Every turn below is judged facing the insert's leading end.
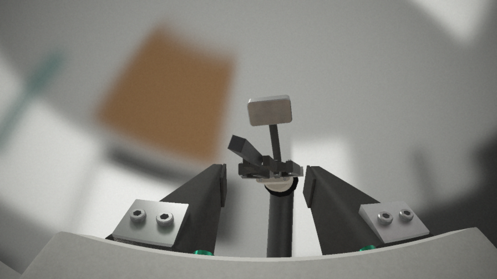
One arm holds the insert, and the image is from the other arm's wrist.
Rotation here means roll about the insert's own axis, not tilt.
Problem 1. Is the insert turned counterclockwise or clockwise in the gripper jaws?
Clockwise
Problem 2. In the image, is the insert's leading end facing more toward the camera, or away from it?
Toward
